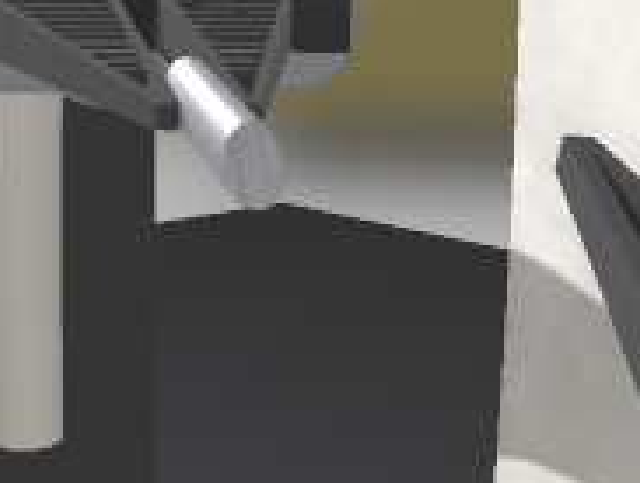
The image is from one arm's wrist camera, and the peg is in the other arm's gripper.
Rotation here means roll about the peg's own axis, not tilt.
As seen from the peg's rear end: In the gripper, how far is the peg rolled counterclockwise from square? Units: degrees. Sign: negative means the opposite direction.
-14
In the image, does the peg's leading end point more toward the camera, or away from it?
Toward
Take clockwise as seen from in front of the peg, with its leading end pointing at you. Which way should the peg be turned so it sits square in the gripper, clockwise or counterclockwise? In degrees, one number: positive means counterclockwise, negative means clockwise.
-14
